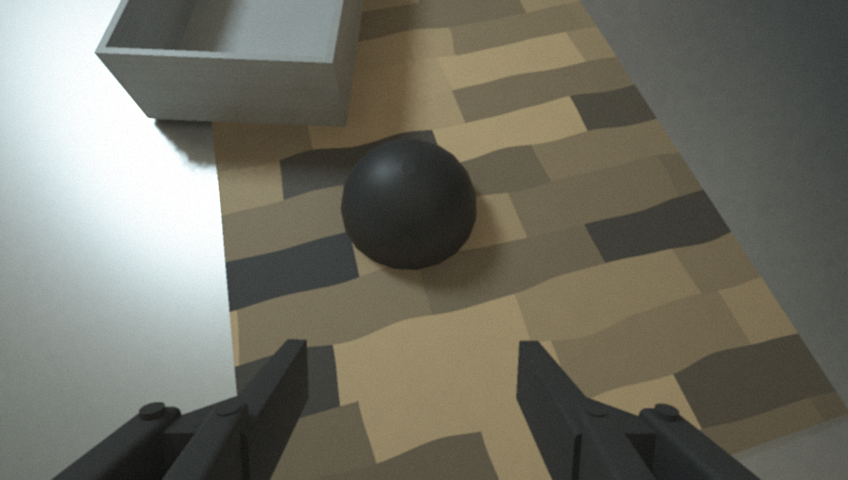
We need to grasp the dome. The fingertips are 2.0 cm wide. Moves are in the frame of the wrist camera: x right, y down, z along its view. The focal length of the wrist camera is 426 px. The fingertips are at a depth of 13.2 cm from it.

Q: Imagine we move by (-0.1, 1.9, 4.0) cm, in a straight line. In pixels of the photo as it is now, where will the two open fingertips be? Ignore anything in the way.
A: (332, 386) and (493, 387)

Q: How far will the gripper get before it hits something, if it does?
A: All the way
